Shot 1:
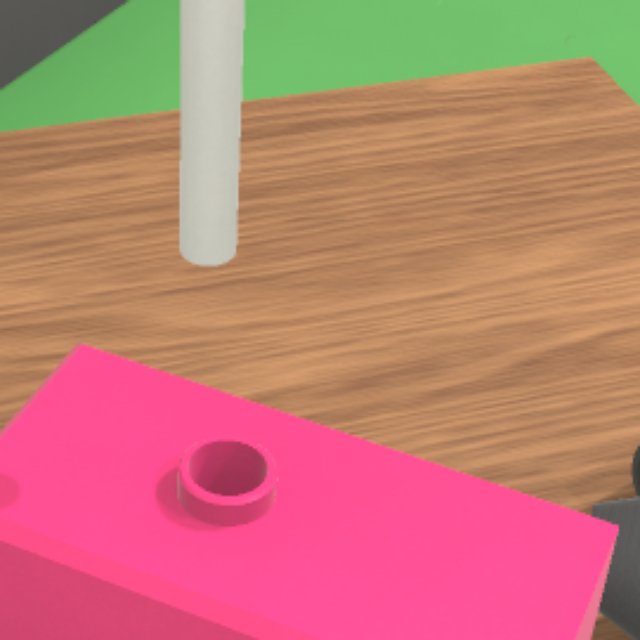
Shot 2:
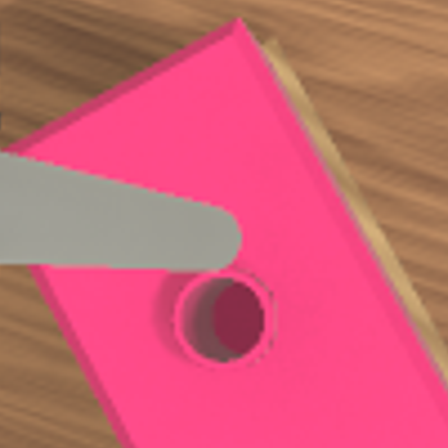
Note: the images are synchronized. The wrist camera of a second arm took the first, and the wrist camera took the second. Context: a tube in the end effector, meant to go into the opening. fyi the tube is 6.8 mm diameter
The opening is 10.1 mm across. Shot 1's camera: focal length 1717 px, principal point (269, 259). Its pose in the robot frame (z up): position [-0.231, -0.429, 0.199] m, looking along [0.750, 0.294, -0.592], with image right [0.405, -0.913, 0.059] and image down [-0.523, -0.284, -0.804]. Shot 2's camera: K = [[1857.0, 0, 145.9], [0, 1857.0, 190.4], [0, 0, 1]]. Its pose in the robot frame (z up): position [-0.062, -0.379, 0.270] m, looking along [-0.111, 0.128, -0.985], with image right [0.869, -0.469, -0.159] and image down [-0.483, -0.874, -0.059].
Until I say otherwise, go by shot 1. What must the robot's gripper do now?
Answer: Shift the tube 4 mm right and 8 mm to the near side. Then slide it straight in.
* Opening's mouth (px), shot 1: (227, 467)
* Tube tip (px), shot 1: (208, 248)
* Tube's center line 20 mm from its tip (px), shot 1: (210, 107)
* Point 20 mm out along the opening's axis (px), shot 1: (235, 343)
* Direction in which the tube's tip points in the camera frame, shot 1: [-0.04, 0.79, 0.62]
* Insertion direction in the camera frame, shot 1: [-0.06, 0.80, 0.59]
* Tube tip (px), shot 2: (208, 238)
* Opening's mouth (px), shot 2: (222, 319)
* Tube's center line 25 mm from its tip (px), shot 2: (164, 232)
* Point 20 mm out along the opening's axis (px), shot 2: (200, 321)
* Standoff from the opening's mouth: 28 mm
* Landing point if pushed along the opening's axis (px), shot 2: (238, 246)
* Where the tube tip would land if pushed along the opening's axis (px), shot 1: (199, 423)

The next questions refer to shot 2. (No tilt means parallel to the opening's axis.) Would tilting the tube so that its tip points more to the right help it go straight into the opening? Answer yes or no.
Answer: no

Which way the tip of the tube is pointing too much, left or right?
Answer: It points too much to the right.
